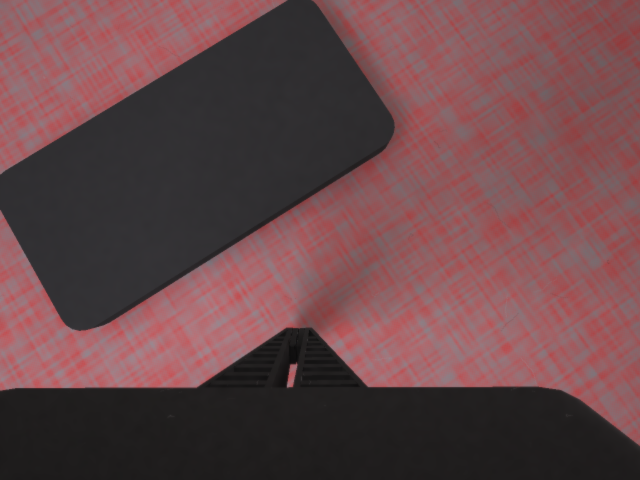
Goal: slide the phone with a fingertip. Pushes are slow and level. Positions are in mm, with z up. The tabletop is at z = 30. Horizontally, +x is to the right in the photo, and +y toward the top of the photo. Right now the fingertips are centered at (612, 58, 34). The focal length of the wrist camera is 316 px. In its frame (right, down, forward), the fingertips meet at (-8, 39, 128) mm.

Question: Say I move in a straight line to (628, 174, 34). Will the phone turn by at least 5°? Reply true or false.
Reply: true
